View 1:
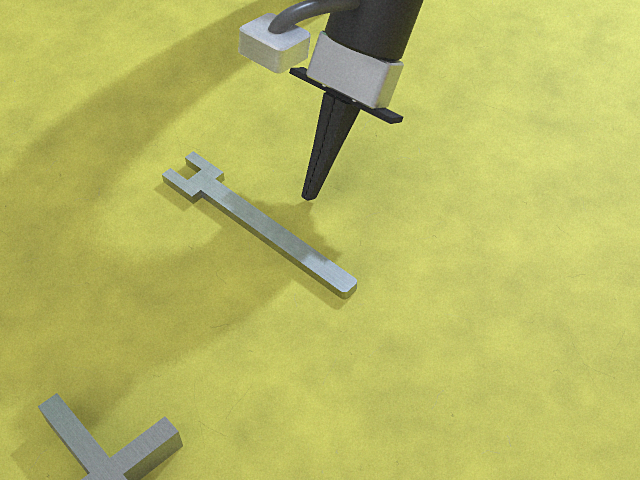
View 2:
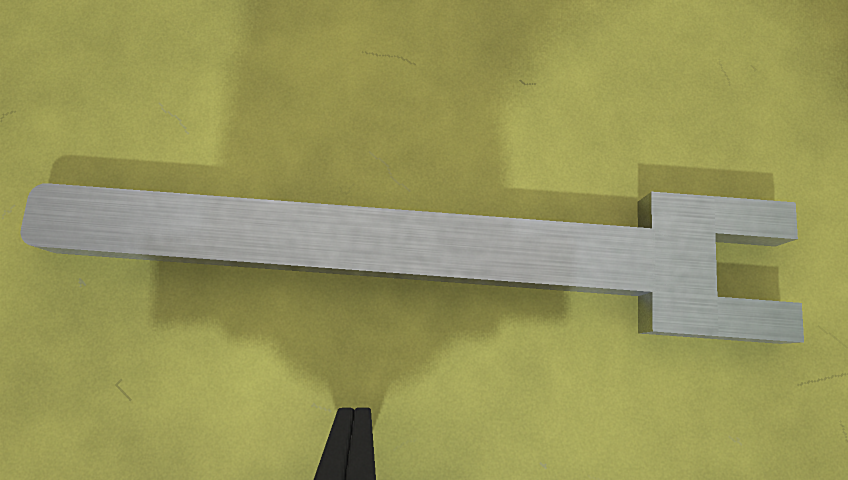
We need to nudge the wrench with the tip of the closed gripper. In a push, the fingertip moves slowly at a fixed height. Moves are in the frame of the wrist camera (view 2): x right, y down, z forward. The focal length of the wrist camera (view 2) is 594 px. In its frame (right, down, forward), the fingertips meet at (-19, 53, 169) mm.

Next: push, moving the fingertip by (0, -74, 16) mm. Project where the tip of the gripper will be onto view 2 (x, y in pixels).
(362, 172)

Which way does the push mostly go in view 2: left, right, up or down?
up

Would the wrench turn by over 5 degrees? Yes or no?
Yes

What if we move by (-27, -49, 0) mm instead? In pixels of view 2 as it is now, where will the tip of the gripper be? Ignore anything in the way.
(260, 255)
